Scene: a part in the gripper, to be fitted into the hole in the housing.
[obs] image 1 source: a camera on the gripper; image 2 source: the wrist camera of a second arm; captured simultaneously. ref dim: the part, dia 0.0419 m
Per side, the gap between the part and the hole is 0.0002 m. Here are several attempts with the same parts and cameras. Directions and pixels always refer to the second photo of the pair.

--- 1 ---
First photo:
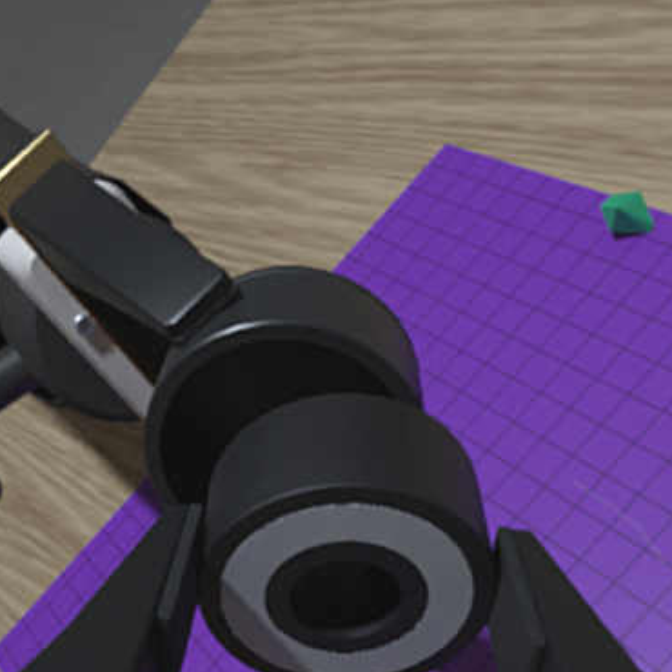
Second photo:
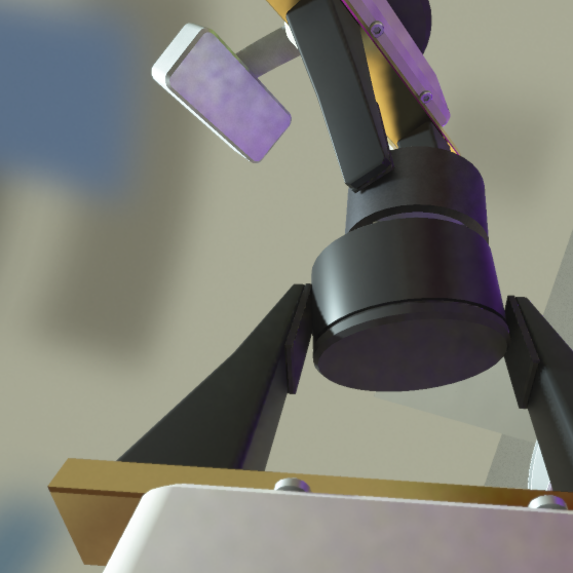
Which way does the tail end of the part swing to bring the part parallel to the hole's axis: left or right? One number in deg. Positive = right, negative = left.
-7
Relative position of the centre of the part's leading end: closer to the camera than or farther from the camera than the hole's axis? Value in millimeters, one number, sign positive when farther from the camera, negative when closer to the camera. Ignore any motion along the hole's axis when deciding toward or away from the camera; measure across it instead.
8.6
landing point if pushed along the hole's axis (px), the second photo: (420, 286)
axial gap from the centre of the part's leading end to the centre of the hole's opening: 12.7 mm

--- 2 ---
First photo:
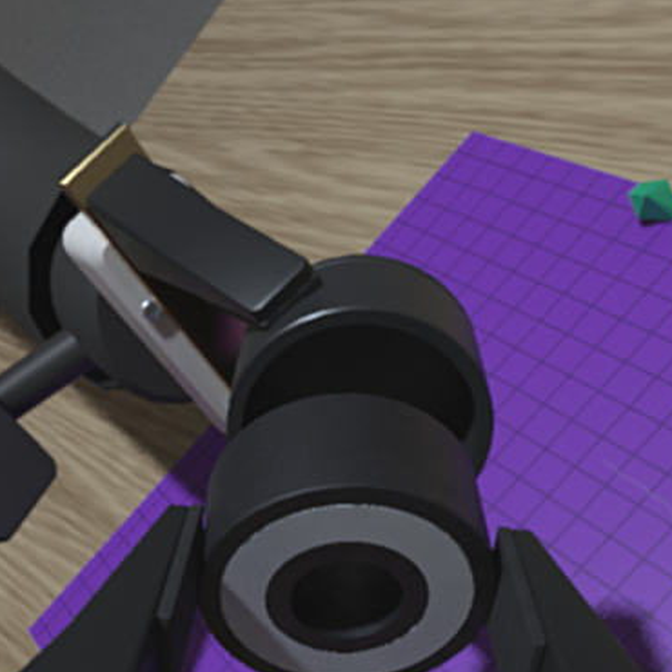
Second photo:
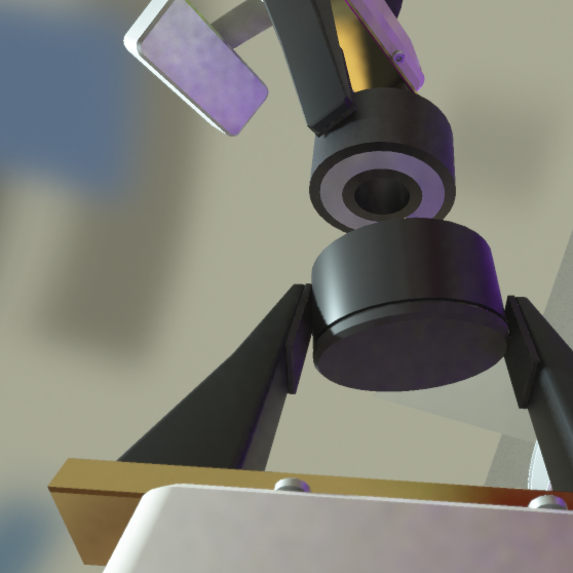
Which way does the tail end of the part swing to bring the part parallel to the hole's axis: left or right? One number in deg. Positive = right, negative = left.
-6
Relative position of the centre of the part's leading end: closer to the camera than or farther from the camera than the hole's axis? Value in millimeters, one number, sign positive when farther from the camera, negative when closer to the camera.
-1.8
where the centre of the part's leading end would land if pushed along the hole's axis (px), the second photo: (390, 271)
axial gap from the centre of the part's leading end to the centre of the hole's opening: 25.0 mm

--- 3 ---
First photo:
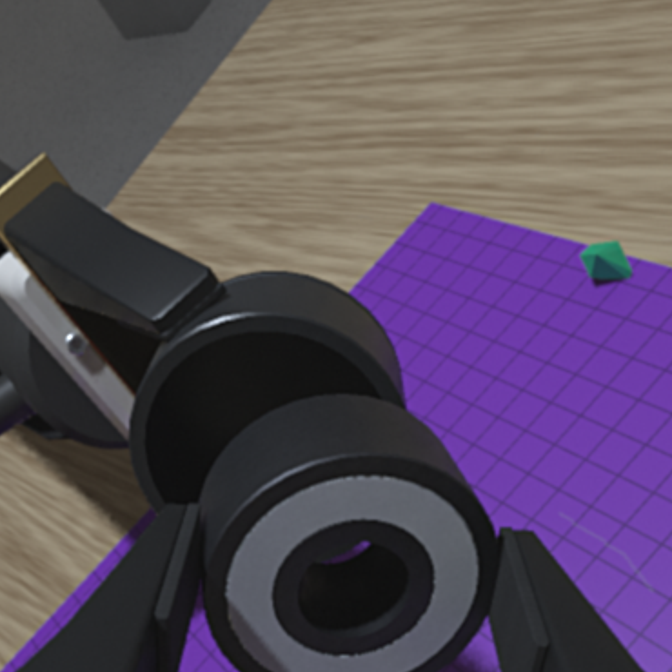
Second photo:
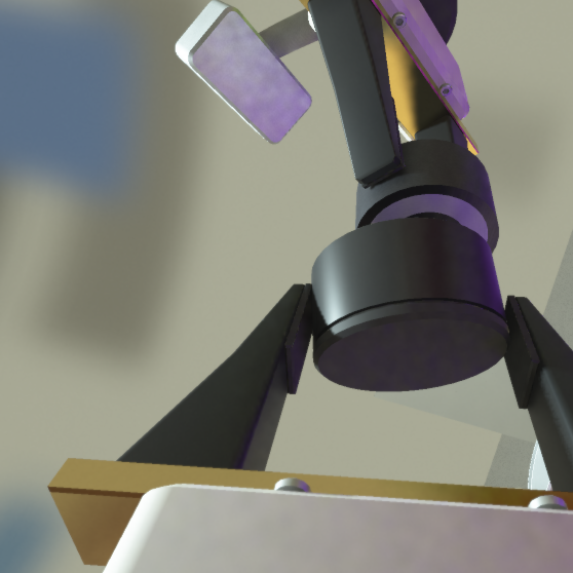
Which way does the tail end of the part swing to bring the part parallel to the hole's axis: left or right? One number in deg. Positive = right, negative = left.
-3
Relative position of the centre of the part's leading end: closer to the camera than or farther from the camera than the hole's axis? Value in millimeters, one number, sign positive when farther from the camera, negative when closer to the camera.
8.3
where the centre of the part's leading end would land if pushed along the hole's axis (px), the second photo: (432, 284)
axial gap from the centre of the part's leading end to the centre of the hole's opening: 14.6 mm

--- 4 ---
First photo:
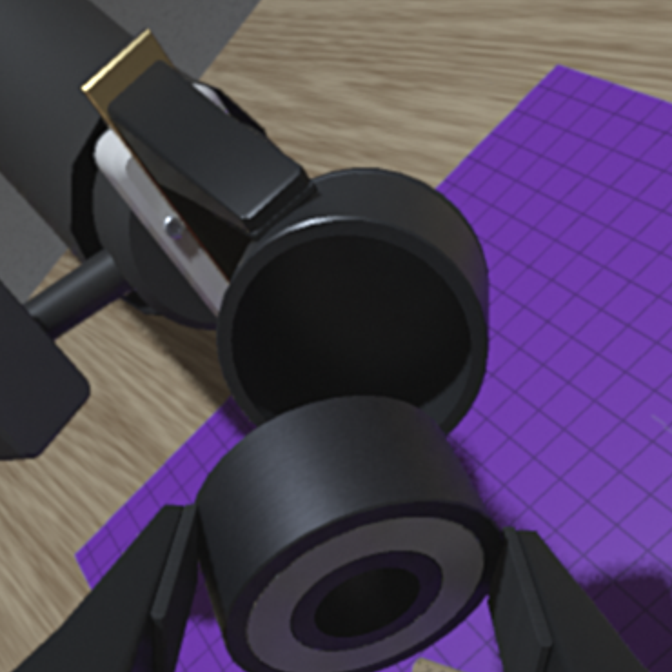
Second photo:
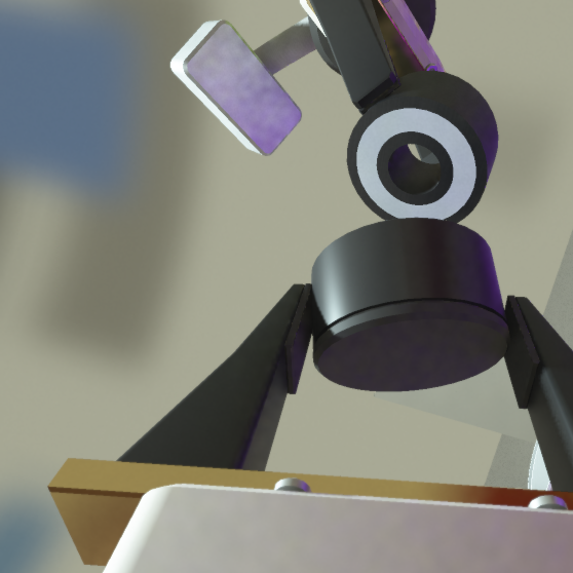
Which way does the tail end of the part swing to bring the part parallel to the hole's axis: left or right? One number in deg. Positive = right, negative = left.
-20
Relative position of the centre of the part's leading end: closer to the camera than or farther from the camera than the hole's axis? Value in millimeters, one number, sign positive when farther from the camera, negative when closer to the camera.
-2.9
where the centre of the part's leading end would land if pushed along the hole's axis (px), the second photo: (428, 263)
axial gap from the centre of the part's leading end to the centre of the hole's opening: 32.1 mm

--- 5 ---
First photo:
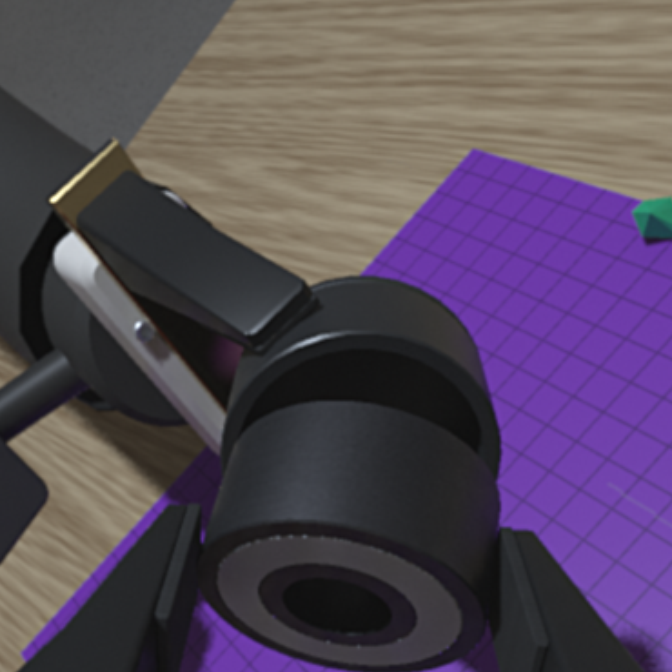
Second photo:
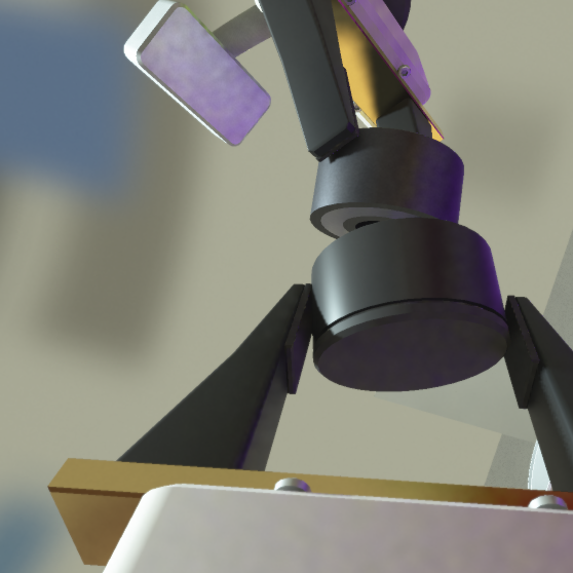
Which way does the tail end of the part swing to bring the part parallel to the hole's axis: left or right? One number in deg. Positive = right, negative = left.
-14
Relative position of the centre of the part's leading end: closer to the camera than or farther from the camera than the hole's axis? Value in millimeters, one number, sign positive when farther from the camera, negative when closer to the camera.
1.9
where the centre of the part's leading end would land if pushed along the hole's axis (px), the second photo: (387, 278)
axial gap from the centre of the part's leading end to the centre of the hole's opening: 16.1 mm
